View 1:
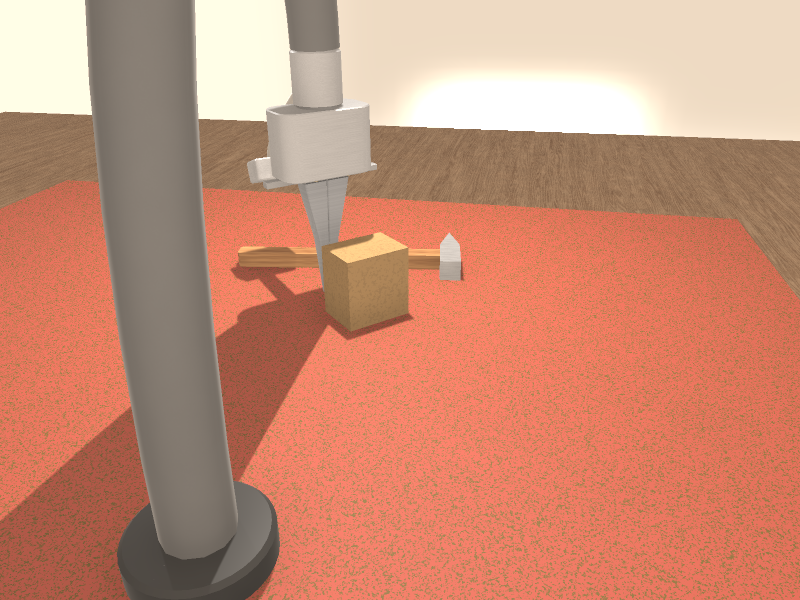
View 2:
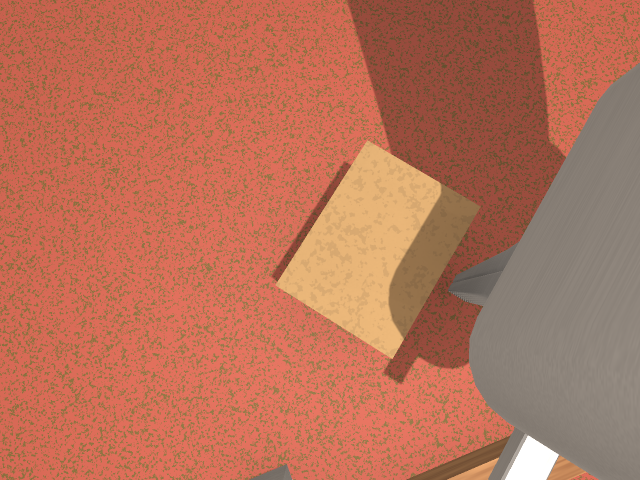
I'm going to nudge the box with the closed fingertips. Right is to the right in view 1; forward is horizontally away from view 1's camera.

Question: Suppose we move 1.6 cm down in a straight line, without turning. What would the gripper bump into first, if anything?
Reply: The table
